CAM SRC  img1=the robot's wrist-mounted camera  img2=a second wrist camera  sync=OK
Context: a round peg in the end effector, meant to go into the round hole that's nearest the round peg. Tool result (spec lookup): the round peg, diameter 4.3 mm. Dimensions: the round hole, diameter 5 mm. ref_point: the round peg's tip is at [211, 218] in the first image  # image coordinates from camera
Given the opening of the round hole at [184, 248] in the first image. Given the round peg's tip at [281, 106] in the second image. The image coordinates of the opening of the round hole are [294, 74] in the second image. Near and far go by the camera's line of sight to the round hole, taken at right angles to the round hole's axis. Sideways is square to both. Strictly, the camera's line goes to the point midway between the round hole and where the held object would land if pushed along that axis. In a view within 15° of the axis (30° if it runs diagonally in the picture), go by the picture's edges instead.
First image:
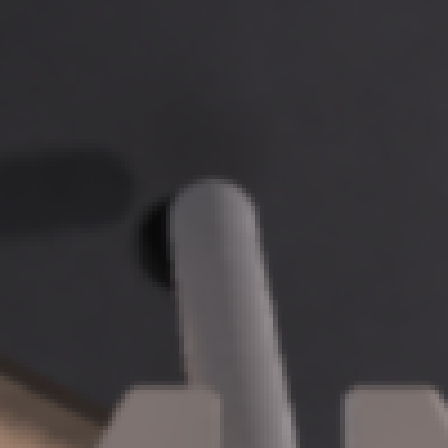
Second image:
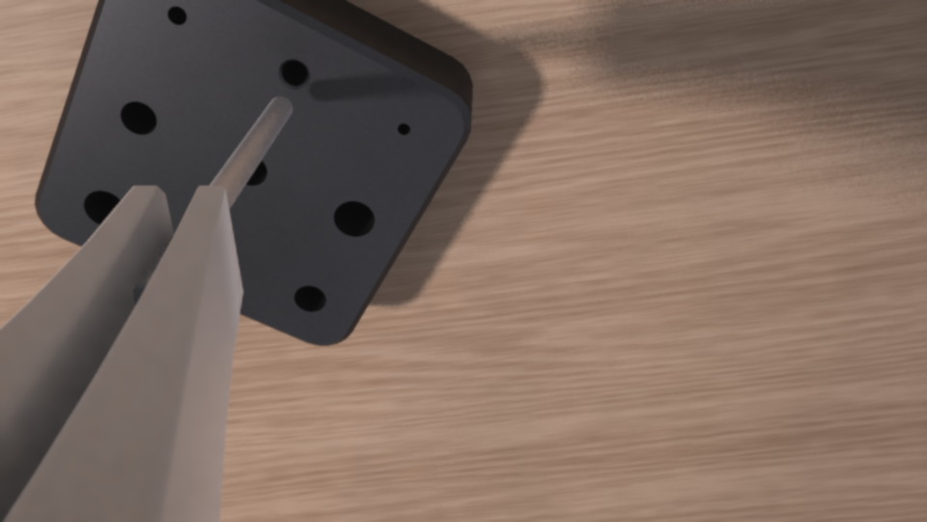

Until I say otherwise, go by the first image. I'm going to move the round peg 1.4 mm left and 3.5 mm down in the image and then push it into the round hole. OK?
Not yet. Tilt the round peg's rear end 2° left and 3° up in the image, pivoting on its tip. Then make that move, and slide it straight in.
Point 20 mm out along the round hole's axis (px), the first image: [185, 359]
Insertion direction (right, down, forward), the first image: [-0.02, -0.36, 0.93]
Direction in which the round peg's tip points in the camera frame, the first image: [-0.06, -0.41, 0.91]
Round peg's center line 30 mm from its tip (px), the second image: [235, 173]
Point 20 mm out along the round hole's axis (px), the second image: [272, 117]
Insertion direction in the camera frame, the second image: [0.02, -0.54, 0.84]
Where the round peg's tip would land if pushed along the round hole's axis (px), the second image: [289, 91]
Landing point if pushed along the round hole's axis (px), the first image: [210, 183]
